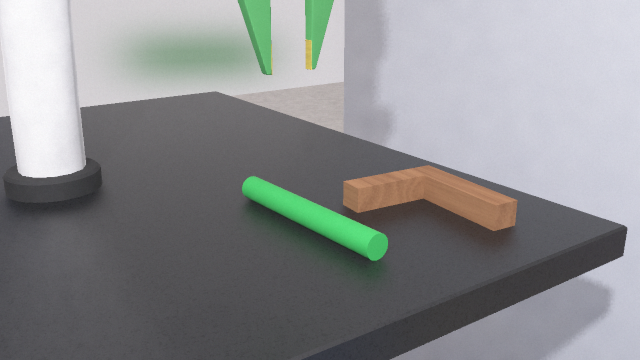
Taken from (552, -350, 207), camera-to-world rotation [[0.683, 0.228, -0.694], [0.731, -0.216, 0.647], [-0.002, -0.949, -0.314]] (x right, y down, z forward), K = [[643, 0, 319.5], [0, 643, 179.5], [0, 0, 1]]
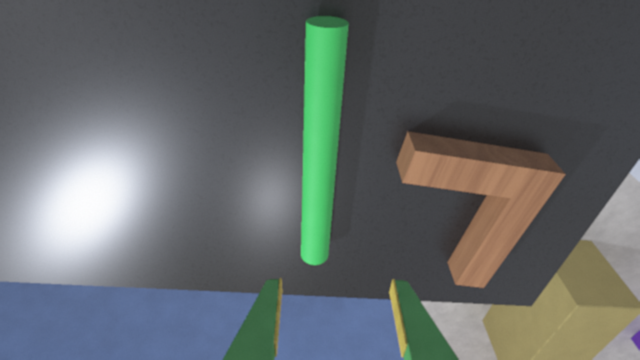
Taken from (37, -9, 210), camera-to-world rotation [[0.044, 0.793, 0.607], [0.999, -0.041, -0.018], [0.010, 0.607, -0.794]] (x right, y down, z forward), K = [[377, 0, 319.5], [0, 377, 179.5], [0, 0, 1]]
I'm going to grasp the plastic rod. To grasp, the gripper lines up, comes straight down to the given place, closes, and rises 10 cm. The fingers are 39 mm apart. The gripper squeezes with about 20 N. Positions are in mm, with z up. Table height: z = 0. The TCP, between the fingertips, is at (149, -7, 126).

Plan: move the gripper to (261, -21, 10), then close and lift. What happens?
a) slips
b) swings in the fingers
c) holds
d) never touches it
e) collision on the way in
c
